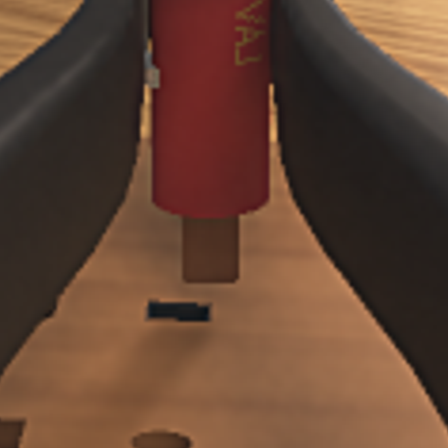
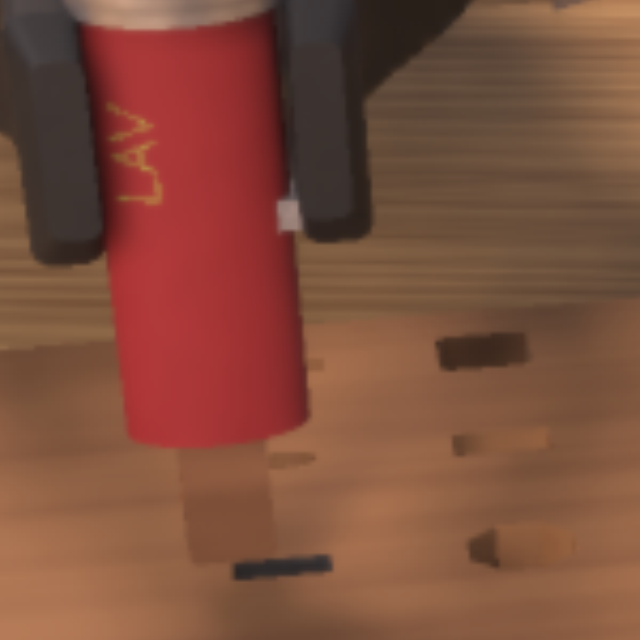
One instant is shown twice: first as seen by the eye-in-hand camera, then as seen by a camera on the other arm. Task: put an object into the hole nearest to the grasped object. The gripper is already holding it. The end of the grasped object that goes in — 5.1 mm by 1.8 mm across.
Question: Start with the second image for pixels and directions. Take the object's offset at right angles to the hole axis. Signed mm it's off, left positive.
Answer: 2.8 mm
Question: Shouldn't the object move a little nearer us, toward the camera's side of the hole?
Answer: No
